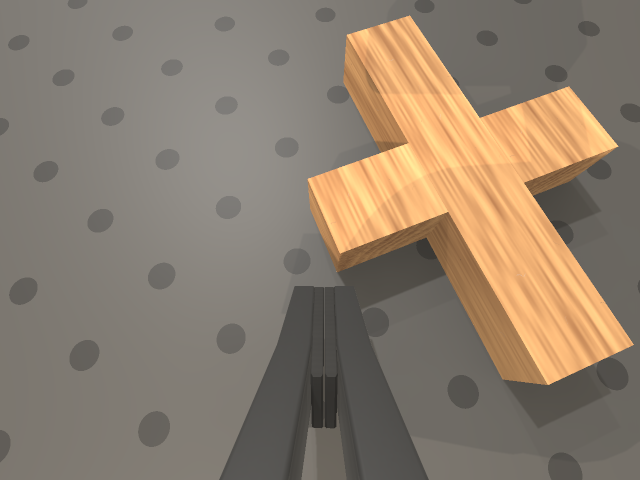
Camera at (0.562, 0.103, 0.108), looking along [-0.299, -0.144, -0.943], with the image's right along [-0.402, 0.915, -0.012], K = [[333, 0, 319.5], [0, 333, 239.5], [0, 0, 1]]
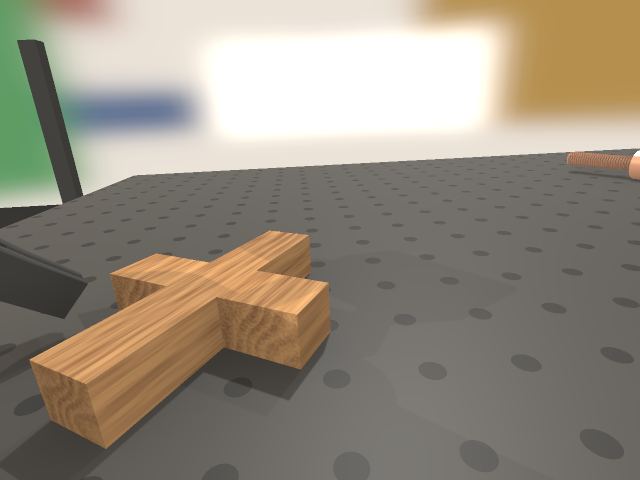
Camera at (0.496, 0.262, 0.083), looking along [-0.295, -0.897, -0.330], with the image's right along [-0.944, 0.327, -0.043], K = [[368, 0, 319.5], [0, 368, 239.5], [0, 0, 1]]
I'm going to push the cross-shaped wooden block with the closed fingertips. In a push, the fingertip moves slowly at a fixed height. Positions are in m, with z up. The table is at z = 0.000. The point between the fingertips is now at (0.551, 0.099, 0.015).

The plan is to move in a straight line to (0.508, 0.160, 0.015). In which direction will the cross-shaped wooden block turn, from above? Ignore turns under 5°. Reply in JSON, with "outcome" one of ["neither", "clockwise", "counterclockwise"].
{"outcome": "counterclockwise"}

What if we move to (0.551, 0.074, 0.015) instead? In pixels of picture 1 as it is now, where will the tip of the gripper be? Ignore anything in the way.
(246, 275)

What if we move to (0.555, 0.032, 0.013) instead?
(118, 235)

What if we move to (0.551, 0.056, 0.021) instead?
(183, 245)

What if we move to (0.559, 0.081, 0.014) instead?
(253, 311)
